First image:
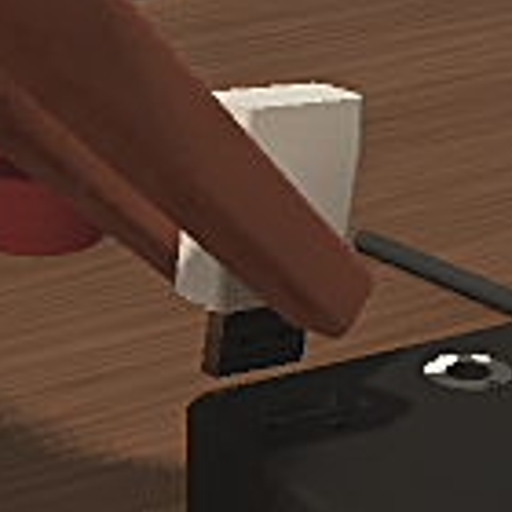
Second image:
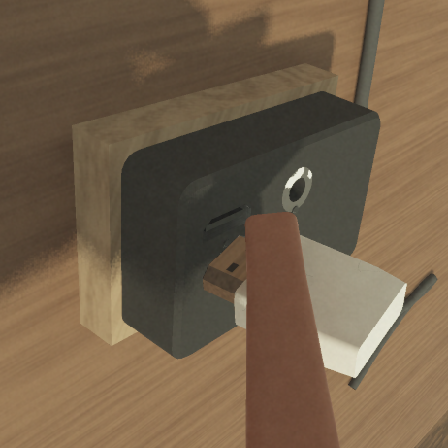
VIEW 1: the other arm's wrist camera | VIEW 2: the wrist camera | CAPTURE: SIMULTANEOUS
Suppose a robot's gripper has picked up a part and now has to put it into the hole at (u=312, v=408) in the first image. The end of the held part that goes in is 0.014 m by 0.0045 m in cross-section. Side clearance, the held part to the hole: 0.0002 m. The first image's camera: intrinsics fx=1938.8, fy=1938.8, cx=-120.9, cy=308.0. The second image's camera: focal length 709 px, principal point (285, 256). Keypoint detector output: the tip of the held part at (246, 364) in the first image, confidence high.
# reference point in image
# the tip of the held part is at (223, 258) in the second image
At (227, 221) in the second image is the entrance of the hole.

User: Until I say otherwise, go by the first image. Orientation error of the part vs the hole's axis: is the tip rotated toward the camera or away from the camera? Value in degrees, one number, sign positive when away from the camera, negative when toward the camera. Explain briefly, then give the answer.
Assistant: If it were straight, the part would be seen about 66° from end-on
It's seen about 70° from end-on
Its rear end leans 70 - 66 = 4° away from the camera, so its tip points toward the camera
Answer: -4
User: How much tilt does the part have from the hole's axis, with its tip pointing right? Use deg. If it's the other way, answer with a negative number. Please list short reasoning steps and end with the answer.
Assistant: Tip at (246, 364)
30 mm back along its center line: (280, 121)
If it were straight, that would be at (248, 124)
The difference has a component of 31.4 px right
At about 8.88 px/mm, that's 31.4 / 8.88 = 3.5 mm
Its rear end leans asin(3.5 / 30) = 7° that way, so its tip points left
Answer: -7
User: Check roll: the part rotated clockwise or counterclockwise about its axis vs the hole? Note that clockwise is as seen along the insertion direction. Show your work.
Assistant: Across its tip, its midline runs from (233, 358) to (259, 370)
Matched to the hole, that would run from (236, 358) to (256, 371)
So it's rolled about 12° counterclockwise
Answer: counterclockwise
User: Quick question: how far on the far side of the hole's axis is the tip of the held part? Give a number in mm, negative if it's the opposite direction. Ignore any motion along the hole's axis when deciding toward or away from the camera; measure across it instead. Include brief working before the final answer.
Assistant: The first image: tip at (246, 364), hole at (312, 408)
The second image: tip at (223, 258), hole at (227, 221)
Let g be the gap along the axis, d the offset away from the first image's camera, and s the offset to the right in the first image
s ≈ -8.0 mm
In the first image it looks 5.0 mm out along the axis: 0.91 g + 0.42 d + 0.01 s = 5.0
In the second image it looks 6.4 mm across the axis (down is positive): -1.0 d - 0.08 s = 6.4
Solving: g = 8.2 mm, d = -5.8 mm
Answer: -5.8
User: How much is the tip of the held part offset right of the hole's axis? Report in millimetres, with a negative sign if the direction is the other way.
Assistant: -8.0
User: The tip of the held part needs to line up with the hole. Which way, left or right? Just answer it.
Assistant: right
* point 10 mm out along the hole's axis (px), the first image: (314, 334)
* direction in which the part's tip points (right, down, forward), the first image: [-0.07, 0.94, 0.33]
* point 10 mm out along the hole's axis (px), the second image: (264, 241)
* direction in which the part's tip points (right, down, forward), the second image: [-0.85, -0.37, 0.38]
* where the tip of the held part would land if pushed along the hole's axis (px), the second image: (193, 240)
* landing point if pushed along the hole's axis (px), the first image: (245, 426)
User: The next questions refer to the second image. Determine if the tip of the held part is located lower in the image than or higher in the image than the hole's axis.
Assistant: lower
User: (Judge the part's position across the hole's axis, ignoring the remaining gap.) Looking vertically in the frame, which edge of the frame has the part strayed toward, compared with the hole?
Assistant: The bottom edge
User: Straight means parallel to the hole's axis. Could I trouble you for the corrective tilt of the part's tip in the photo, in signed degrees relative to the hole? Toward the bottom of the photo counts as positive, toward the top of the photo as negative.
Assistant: -5°
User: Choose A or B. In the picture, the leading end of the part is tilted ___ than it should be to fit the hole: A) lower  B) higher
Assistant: A
